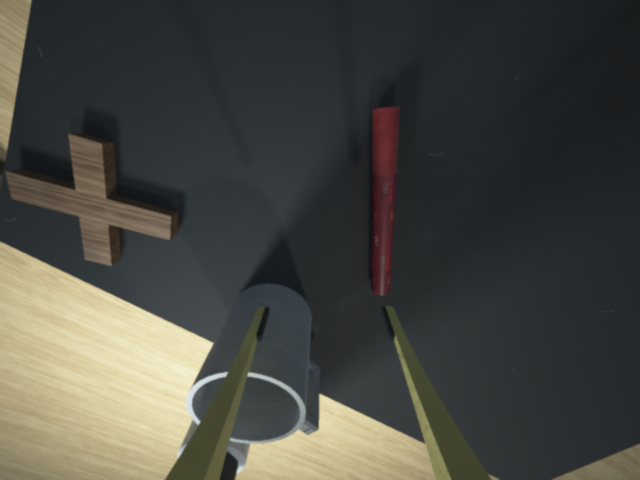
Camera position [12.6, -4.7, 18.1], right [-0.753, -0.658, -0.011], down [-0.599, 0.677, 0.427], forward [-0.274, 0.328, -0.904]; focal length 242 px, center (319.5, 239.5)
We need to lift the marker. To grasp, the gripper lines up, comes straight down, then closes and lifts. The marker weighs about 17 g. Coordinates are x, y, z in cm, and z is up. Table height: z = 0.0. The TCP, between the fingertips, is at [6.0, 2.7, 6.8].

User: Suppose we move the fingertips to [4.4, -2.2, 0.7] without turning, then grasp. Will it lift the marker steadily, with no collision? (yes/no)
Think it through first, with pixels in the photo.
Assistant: Open fingertips: [337, 229] and [423, 228]
Their height above the table: 0.7 cm
Way in: clear.
The fingers overlap it by 1.0 cm from their tips.
Width at the pads: 1.5 cm
Once gripped, the pads press on it head-on.
Weight: about 17 g
Center of mass: [382, 213], 1.3 cm horizontally from the middle of where it's gripped
The pads can hold that.
Answer: yes
